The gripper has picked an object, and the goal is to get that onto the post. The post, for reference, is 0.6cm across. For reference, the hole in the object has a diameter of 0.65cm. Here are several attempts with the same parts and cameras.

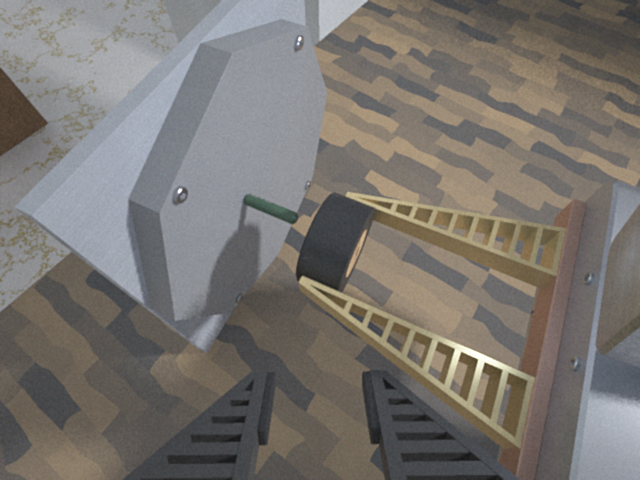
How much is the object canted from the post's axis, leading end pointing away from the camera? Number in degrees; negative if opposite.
-1
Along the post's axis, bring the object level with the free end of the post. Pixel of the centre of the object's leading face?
(294, 227)
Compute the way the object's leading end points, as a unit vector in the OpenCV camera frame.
[-0.91, -0.38, 0.19]

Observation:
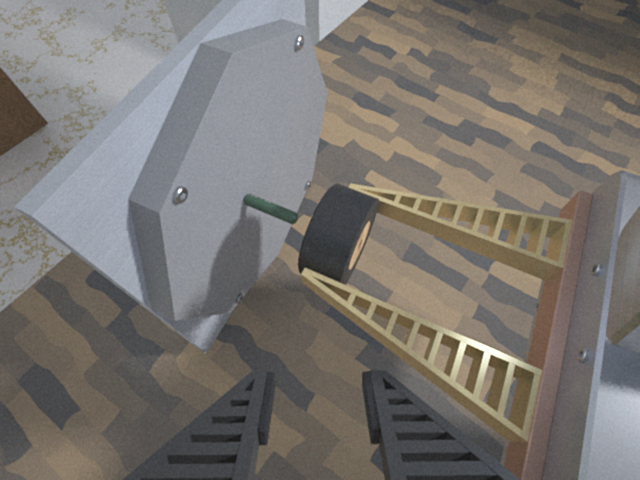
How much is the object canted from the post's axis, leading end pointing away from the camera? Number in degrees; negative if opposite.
0
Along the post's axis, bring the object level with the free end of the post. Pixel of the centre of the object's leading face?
(296, 219)
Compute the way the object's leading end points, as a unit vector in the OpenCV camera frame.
[-0.90, -0.38, 0.21]

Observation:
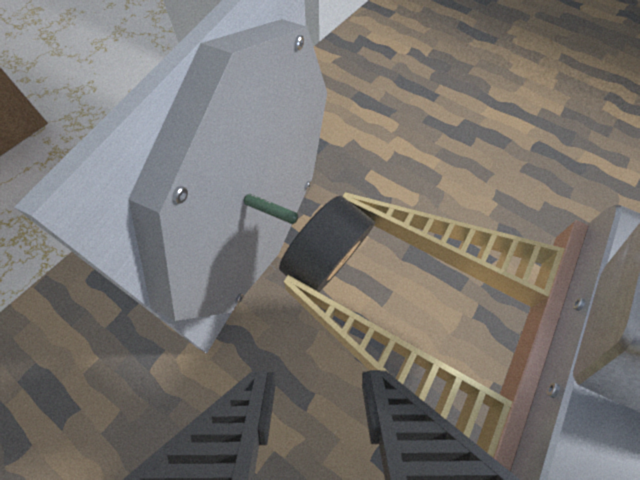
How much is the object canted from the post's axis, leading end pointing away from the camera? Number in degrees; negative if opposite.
-3
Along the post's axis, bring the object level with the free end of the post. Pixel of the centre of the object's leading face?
(294, 226)
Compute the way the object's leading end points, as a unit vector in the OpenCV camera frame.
[-0.76, -0.63, 0.15]

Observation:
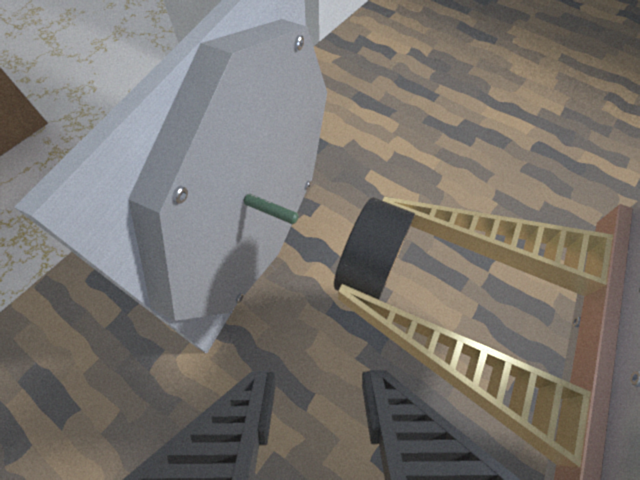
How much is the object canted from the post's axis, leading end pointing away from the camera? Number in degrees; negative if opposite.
0
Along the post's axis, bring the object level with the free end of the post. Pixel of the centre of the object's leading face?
(296, 219)
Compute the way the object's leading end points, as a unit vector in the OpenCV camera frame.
[-0.90, -0.38, 0.21]

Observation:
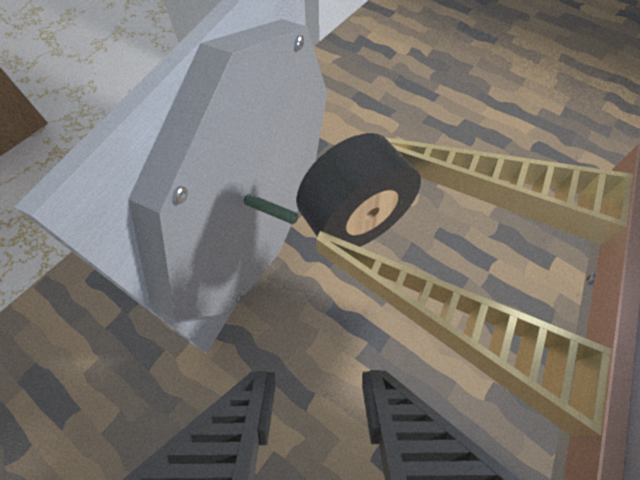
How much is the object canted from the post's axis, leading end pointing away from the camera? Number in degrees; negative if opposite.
22
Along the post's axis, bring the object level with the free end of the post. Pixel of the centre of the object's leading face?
(304, 163)
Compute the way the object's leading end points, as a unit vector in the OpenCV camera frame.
[-0.51, -0.73, 0.45]
